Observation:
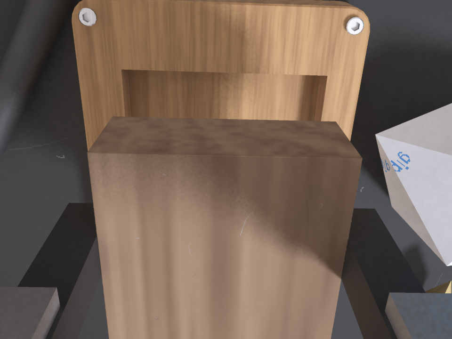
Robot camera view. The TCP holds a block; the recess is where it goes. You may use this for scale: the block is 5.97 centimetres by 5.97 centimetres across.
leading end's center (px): [222, 214]
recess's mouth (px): [222, 164]
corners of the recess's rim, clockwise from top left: [121, 69], [327, 75], [303, 241], [134, 238]
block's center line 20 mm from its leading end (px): [222, 255]
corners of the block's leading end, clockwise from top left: [112, 116], [335, 121], [311, 294], [127, 292]
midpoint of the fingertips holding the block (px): [222, 220]
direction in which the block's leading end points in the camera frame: [-0.01, -0.43, 0.90]
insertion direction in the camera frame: [-0.01, -0.46, 0.89]
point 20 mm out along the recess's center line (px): [222, 192]
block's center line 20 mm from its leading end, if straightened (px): [222, 257]
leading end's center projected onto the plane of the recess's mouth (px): [222, 164]
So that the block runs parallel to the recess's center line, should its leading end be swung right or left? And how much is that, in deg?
0°
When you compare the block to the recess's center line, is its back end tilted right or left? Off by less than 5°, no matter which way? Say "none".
none
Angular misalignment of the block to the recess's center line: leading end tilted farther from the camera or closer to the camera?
farther
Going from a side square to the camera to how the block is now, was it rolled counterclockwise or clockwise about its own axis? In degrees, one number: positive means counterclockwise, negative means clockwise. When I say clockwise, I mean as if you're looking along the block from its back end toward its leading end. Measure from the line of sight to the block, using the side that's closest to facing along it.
-2
